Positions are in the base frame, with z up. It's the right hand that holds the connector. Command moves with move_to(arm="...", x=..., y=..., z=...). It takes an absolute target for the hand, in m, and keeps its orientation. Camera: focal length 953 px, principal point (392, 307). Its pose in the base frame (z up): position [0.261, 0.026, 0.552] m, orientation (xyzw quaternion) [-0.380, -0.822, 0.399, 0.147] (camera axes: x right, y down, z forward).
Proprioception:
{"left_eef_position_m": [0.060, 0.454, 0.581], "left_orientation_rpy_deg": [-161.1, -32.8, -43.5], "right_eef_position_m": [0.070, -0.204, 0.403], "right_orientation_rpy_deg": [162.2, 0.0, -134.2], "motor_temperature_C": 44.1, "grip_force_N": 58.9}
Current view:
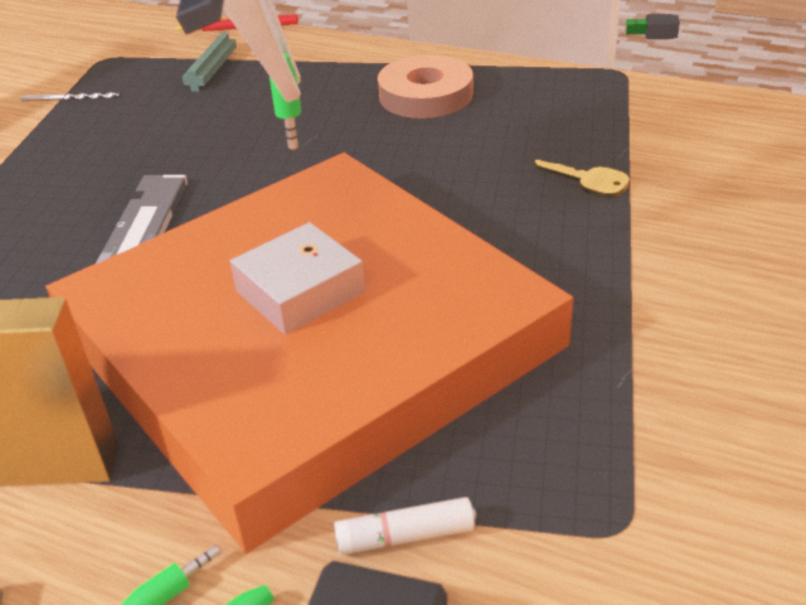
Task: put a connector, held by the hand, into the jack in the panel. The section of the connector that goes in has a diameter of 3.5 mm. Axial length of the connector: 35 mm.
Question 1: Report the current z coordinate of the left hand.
0.581
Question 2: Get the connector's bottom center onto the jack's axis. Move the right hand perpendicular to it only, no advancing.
move_to(arm="right", x=0.070, y=-0.204, z=0.403)
